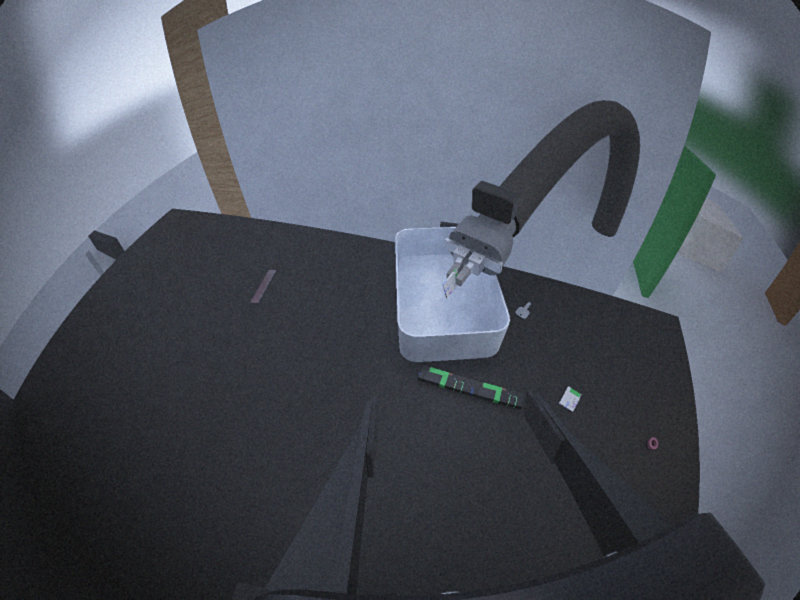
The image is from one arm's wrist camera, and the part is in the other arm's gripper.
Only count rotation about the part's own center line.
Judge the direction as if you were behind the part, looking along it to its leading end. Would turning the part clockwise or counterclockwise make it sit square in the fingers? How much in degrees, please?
counterclockwise, 14°
